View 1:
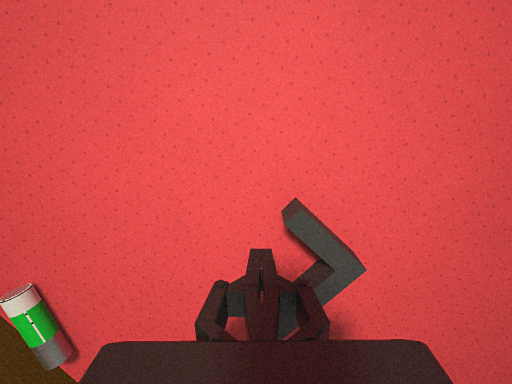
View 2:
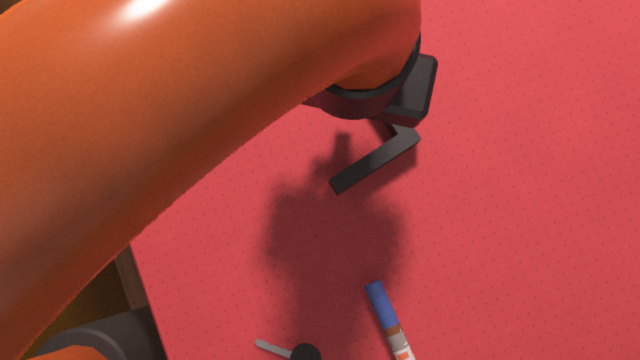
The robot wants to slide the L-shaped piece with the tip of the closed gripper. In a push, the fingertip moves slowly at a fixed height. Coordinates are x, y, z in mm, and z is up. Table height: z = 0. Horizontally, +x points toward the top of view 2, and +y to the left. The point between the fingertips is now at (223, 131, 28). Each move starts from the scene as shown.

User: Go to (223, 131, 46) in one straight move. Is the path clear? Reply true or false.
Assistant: true

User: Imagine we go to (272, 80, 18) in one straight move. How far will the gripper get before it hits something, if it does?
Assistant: About 24 mm

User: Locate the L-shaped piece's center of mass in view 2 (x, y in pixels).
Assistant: (379, 142)

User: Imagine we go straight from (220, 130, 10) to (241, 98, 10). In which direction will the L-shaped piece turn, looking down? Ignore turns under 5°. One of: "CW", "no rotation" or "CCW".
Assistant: CW

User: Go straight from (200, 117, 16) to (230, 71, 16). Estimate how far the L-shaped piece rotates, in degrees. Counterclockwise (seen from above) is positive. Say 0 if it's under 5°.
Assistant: -18

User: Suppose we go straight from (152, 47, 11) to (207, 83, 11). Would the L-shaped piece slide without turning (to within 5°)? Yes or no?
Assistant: No

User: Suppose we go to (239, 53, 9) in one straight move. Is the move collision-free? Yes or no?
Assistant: No

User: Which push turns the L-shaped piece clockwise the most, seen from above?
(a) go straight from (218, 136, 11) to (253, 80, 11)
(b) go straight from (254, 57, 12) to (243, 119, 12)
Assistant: (a)

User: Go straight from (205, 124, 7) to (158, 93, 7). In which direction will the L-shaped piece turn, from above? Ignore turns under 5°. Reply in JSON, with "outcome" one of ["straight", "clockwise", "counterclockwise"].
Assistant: {"outcome": "counterclockwise"}

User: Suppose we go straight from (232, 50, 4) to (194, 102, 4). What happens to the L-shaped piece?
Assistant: It slides along with almost no turn.

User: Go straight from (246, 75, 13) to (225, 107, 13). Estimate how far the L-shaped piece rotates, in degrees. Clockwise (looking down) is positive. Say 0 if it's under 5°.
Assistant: -26

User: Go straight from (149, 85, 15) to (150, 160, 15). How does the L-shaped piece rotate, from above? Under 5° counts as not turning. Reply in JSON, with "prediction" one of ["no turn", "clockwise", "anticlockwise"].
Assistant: {"prediction": "clockwise"}

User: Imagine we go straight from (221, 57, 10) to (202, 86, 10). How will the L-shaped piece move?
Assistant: It slides along with almost no turn.

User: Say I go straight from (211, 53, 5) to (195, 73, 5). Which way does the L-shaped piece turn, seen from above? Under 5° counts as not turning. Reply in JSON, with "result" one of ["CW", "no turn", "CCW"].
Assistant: {"result": "CW"}

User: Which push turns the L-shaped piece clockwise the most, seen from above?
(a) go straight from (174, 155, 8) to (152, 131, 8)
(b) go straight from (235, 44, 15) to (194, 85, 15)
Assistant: (b)
